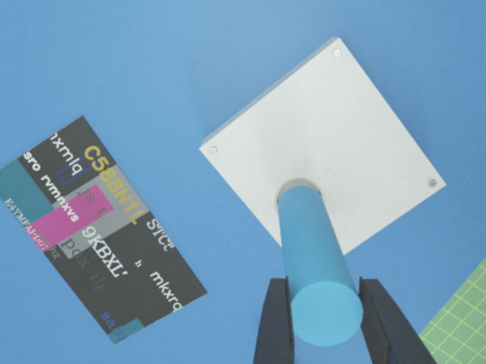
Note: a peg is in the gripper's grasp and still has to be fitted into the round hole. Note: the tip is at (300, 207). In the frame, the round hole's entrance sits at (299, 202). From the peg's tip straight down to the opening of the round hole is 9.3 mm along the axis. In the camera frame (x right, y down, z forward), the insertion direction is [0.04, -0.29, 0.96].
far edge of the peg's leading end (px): (305, 228)
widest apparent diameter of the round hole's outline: 46 px
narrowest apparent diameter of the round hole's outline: 43 px
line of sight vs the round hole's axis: 19 degrees
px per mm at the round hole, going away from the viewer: 1.7
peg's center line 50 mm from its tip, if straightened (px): (308, 244)
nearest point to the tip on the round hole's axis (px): (300, 207)
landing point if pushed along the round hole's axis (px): (299, 202)
